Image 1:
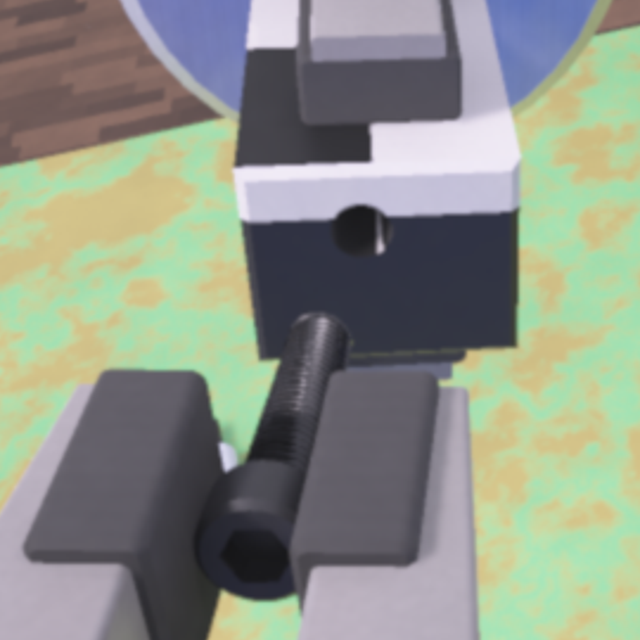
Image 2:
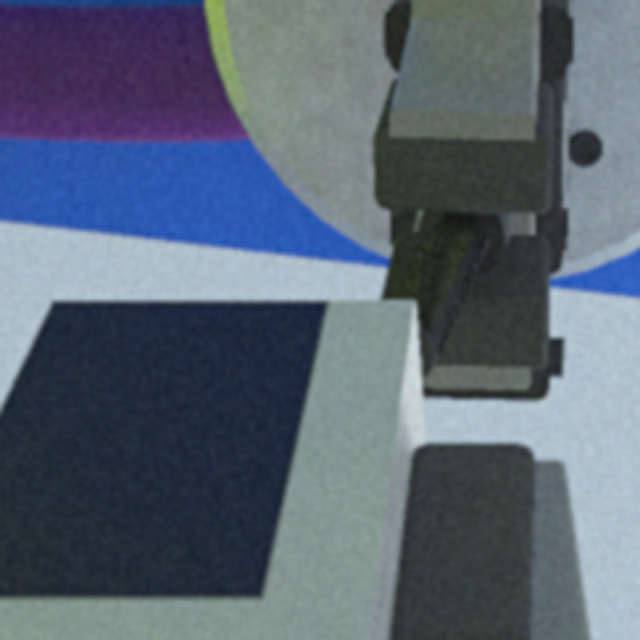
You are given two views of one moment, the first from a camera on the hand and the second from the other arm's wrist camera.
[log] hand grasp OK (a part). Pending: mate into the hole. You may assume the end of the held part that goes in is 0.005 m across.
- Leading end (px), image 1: (320, 339)
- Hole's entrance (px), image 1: (361, 231)
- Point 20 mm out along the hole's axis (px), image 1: (365, 361)
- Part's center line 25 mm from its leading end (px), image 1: (264, 528)
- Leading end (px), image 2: (404, 353)
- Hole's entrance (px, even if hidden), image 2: (331, 489)
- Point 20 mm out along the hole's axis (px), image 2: (363, 320)
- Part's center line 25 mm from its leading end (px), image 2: (465, 228)
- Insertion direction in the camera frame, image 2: [0.00, 0.64, -0.77]
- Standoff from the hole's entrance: 21 mm
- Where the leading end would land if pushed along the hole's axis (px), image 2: (379, 530)
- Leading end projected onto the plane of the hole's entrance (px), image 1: (321, 205)
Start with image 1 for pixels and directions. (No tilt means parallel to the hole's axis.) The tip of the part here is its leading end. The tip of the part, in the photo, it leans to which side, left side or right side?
right
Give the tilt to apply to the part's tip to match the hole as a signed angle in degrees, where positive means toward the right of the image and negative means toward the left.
-7°
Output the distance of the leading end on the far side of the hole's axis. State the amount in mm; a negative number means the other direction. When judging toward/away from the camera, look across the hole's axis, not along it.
-3
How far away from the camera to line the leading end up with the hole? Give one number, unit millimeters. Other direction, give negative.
+3
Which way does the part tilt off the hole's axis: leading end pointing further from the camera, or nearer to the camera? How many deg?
Further, 7°
